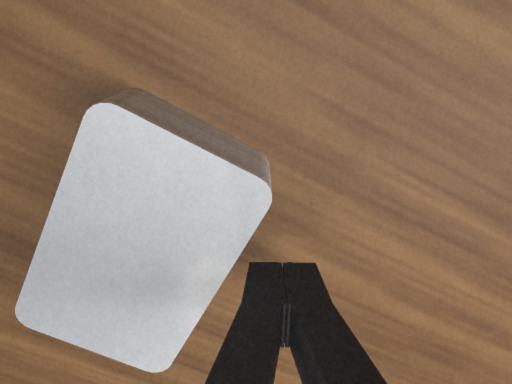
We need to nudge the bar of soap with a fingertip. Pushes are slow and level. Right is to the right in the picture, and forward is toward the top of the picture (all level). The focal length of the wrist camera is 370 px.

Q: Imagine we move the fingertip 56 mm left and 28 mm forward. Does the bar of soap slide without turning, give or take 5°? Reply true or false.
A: false

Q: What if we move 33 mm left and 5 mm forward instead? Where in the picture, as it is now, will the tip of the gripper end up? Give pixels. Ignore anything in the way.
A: (185, 269)

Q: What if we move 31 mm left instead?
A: (192, 282)
